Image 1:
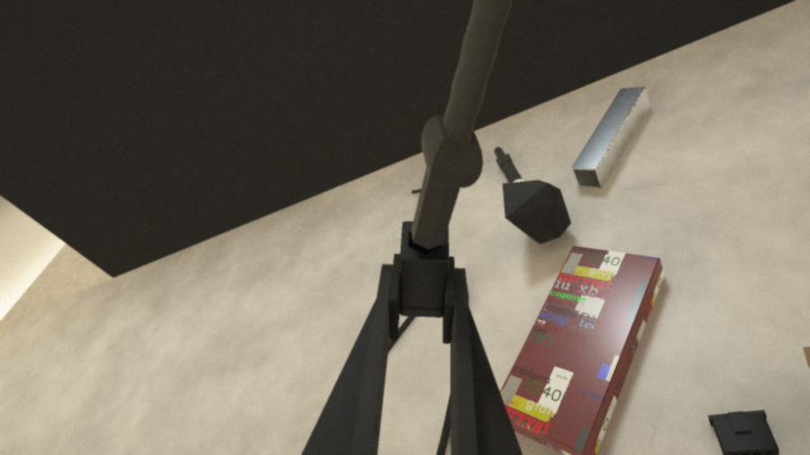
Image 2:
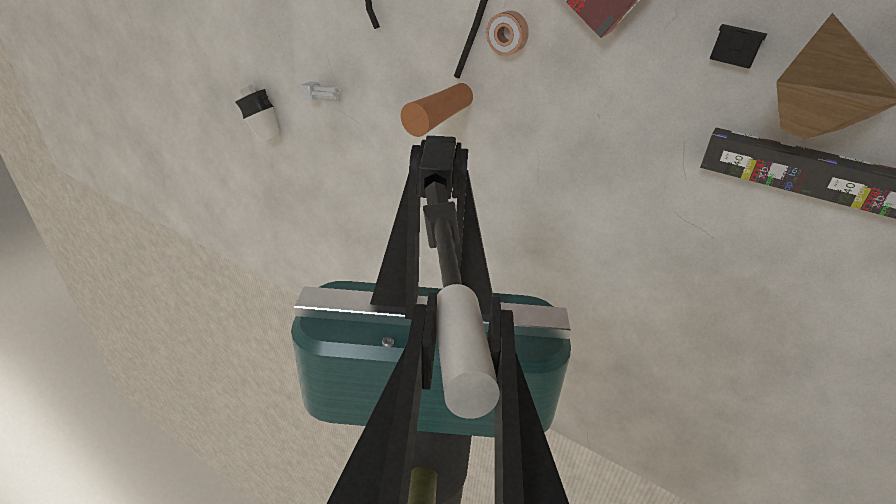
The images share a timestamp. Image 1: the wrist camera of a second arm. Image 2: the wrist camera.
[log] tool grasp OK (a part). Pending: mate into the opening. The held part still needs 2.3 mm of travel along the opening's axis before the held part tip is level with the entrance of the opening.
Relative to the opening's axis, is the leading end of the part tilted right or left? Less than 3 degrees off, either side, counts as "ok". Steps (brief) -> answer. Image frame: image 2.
Leading end at [435, 191]
50 mm back along its center line: [451, 280]
If it were straight, that would be at [418, 298]
The difference has a component of 29.0 px right
At about 3.9 px/mm, that's 29.0 / 3.9 = 7.4 mm
Its tail end leans asin(7.4 / 50) = 9° that way, so its leading end points left
=> left
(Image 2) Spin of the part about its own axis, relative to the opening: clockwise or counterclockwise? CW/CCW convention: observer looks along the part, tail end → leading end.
counterclockwise
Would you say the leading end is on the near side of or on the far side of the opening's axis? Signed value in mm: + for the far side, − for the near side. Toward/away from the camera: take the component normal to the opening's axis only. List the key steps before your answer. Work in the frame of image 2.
Image 2: leading end at [435, 191], opening at [435, 184]
Image 1: leading end at [426, 237], opening at [425, 239]
Let g be the gap along the axis, d the offset away from image 2's camera, and s the offset to the right in image 2
s ≈ 0.5 mm
In image 2 it looks 2.3 mm out along the axis: 0.55 g + 0.84 d = 2.3
In image 1 it looks 0.6 mm out along the axis: 0.66 g - 0.75 d - 0.08 s = 0.6
Solving: g = 2.3 mm, d = 1.2 mm
=> +1.2
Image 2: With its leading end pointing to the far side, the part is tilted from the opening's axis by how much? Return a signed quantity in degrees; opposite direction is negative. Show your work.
Leading end at [435, 191]
50 mm back along its center line: [451, 280]
If it were straight, that would be at [418, 298]
The difference has a component of 20.3 px to the near side
At about 2.78 px/mm, that's 20.3 / 2.78 = 7.3 mm
Its tail end leans asin(7.3 / 50) = 8° that way, so its leading end points to the far side
=> +8
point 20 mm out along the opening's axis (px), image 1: [428, 172]
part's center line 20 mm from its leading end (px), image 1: [447, 161]
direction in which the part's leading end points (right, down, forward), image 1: [-0.18, 0.76, 0.63]
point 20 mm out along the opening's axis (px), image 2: [429, 220]
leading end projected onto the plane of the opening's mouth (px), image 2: [436, 187]
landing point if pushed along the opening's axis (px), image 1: [426, 244]
